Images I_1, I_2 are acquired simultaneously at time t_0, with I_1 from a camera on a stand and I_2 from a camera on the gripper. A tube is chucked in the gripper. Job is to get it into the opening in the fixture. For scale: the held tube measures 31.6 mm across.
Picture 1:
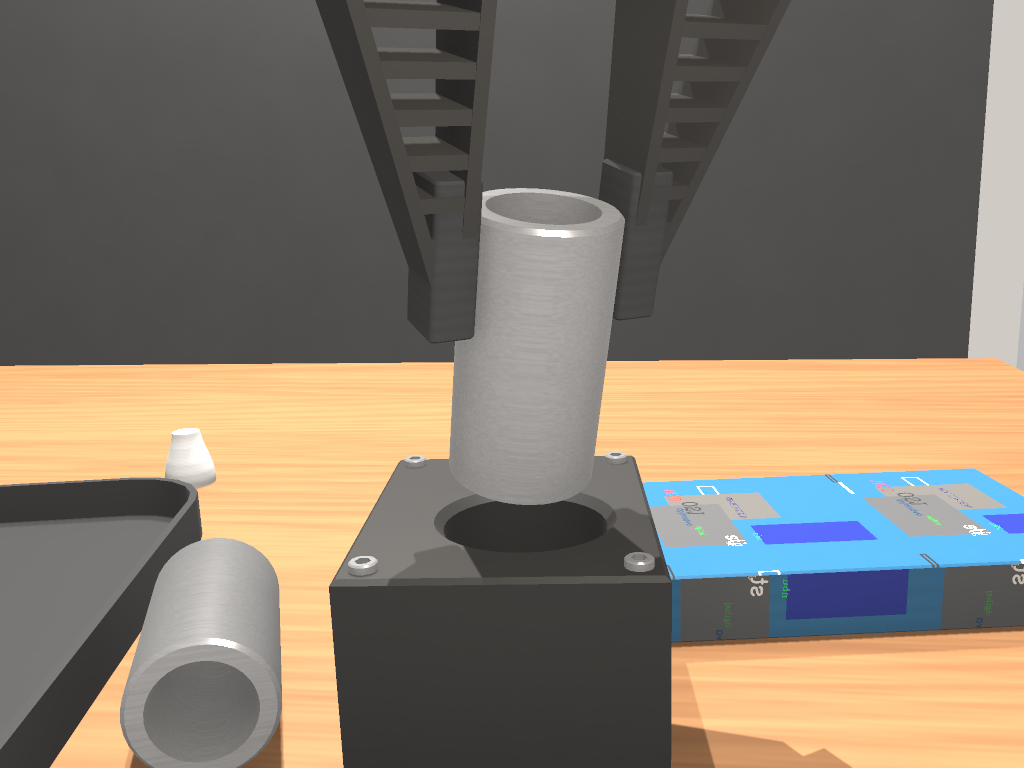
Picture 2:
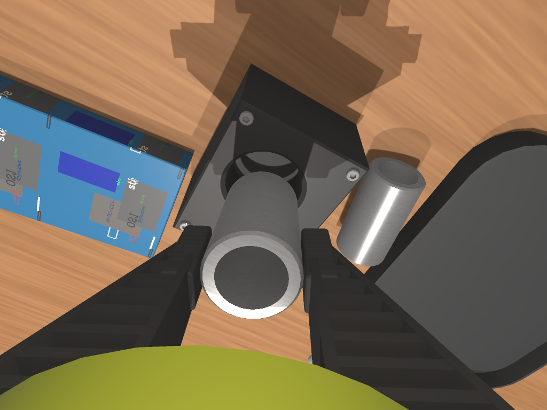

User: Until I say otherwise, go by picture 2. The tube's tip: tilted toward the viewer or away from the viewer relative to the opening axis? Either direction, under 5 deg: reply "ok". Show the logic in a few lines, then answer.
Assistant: If it were straight, the tube would be seen about 38° from end-on
It's seen about 23° from end-on
Its rear end leans 38 - 23 = 15° toward the viewer, so its tip points away from the viewer
Answer: Away
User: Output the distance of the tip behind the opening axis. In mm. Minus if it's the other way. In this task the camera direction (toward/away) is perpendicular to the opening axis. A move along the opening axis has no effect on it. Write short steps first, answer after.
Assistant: Picture 2: tip at x=261, y=205, opening at x=263, y=187
Picture 1: tip at x=520, y=464, opening at x=525, y=516
Let g be the gap along the axis, d the offset away from picture 2's camera, and s the offset to the right in picture 2
s ≈ 0.1 mm
In picture 2 it looks 7.8 mm out along the axis: 0.58 g + 0.82 d = 7.8
In picture 1 it looks 11.4 mm out along the axis: 0.94 g + 0.33 d - 0.13 s = 11.4
Solving: g = 11.7 mm, d = 1.2 mm
Answer: 1.2
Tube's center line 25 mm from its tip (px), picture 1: x=529, y=361
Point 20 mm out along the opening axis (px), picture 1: x=522, y=429
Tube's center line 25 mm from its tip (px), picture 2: x=258, y=230
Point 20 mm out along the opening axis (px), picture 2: x=260, y=215
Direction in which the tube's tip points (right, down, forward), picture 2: [0.03, -0.38, 0.92]
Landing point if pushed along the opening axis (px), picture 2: x=263, y=190
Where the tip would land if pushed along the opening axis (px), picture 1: x=522, y=515
